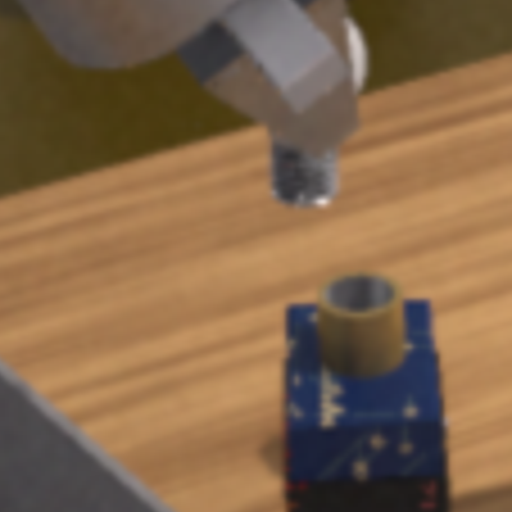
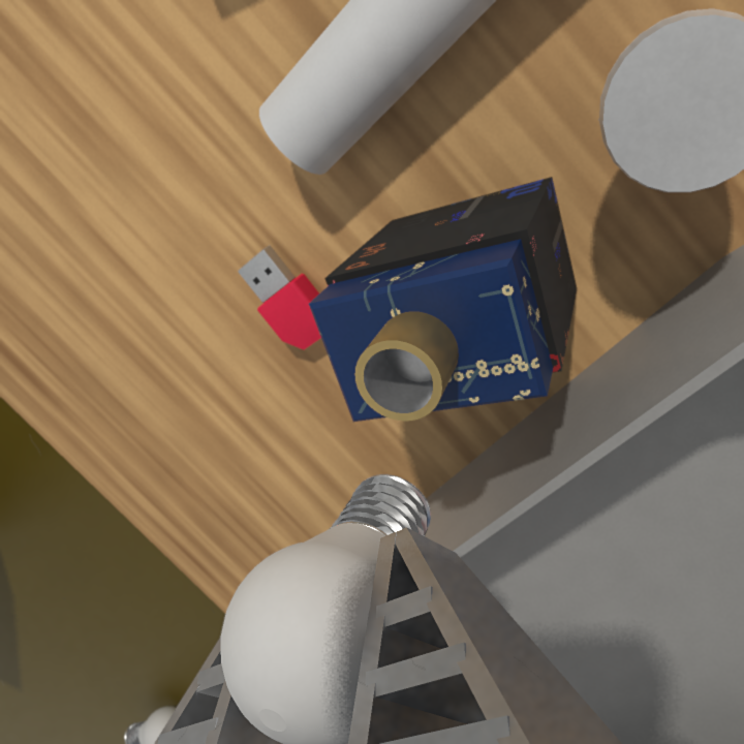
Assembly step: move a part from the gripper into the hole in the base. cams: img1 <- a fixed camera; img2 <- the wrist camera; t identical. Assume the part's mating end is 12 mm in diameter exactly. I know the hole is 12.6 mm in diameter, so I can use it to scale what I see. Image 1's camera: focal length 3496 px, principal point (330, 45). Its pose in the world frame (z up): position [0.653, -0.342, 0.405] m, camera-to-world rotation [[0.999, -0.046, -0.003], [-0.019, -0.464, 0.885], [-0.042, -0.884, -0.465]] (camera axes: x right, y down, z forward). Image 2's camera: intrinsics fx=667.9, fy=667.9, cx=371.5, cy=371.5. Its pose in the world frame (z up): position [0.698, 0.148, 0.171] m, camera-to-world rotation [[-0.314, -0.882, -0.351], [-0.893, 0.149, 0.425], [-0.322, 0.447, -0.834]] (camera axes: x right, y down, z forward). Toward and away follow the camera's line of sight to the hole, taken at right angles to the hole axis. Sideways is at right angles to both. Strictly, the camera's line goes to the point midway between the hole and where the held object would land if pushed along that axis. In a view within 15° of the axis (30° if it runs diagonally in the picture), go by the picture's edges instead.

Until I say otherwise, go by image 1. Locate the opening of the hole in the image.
(359, 293)
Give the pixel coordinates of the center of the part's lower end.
(304, 192)
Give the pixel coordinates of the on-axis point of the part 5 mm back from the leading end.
(303, 167)
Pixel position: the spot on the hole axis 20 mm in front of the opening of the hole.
(355, 197)
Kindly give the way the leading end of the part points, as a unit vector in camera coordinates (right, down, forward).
[0.01, 0.90, 0.44]
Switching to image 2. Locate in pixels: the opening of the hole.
(397, 381)
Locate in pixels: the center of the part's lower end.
(393, 506)
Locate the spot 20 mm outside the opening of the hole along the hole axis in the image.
(358, 444)
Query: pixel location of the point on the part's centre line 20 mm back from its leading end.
(338, 604)
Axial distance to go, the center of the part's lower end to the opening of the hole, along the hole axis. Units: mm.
23.6 mm
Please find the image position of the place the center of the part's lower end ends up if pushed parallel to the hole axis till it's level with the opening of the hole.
(433, 423)
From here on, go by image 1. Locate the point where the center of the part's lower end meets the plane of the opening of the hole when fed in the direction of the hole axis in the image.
(310, 307)
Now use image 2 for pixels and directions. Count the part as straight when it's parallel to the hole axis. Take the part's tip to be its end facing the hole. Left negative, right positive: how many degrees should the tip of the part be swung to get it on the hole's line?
-3°
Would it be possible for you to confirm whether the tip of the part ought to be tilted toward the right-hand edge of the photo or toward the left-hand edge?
It ought to be tilted toward the left-hand edge.
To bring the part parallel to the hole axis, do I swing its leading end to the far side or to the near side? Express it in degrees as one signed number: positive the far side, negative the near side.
0
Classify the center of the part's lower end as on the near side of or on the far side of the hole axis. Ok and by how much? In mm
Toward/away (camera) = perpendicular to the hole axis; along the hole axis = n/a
4.0 mm to the far side
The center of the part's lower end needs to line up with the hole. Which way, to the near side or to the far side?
near side
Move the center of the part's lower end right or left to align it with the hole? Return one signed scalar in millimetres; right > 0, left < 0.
-8.9
